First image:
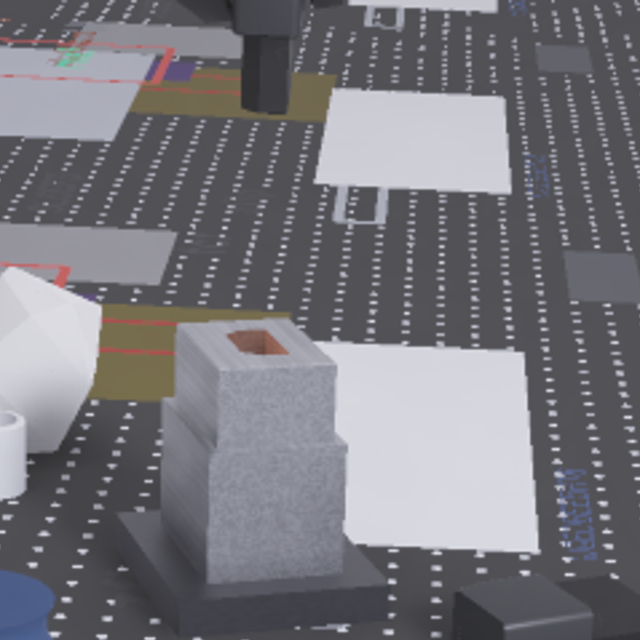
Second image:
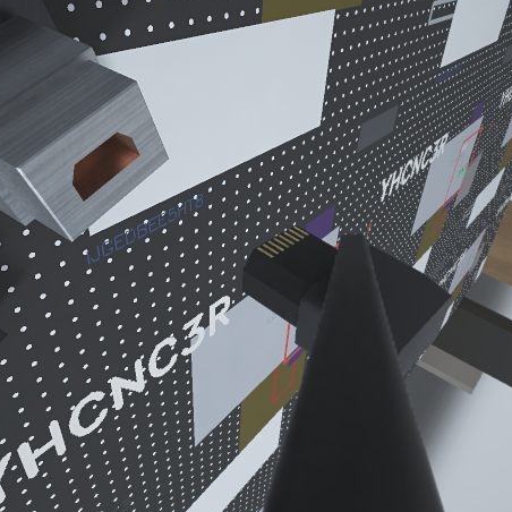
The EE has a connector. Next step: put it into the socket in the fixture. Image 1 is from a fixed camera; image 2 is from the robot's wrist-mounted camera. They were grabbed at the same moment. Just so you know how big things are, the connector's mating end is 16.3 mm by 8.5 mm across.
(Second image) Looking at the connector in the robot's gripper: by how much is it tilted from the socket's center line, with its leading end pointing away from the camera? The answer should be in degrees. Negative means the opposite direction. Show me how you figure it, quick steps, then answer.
Leading end at (272, 253)
30 mm back along its center line: (406, 336)
If it were straight, that would be at (412, 328)
The difference has a component of 1.4 px towards the camera
At about 1.05 px/mm, that's 1.4 / 1.05 = 1.3 mm
Its rear end leans asin(1.3 / 30) = 2° that way, so its leading end points away from the camera
So: 2
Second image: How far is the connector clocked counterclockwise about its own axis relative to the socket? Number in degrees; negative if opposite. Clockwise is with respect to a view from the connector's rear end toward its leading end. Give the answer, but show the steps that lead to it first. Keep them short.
Across its leading end, its midline runs from (241, 273) to (300, 236)
Matched to the socket, that would run from (243, 283) to (300, 226)
So it's rolled about 20° clockwise
So: -20
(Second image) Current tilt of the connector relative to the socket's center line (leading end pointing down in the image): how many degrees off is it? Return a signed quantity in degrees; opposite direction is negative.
-3
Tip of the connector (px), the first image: (265, 101)
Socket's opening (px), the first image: (255, 342)
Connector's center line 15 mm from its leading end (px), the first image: (268, 20)
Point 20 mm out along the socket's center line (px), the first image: (258, 238)
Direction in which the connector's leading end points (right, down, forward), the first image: [-0.06, 0.89, 0.44]
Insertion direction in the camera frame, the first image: [-0.05, 0.92, 0.38]
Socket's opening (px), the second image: (104, 163)
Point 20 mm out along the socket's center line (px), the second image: (172, 199)
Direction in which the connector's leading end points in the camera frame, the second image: [-0.80, -0.47, 0.37]
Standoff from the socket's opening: 45.4 mm
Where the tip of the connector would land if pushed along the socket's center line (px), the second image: (107, 165)
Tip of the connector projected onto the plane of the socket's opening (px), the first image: (259, 341)
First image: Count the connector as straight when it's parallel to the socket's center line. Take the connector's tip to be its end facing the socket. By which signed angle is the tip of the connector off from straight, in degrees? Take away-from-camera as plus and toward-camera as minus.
+4°
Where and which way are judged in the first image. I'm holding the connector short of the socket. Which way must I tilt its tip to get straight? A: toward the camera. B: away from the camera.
A
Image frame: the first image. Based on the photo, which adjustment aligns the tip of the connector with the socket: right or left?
Left
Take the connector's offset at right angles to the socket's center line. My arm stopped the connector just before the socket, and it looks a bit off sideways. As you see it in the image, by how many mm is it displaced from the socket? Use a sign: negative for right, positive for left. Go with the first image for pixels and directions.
-0.7 mm
